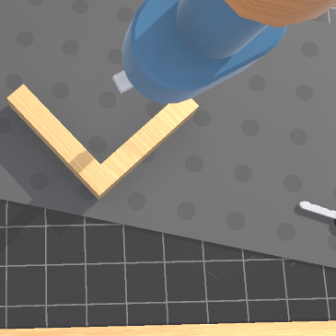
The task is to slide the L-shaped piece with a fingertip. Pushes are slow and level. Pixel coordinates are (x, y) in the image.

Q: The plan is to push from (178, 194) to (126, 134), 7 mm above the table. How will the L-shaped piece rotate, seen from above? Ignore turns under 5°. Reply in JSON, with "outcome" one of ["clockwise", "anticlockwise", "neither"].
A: {"outcome": "anticlockwise"}
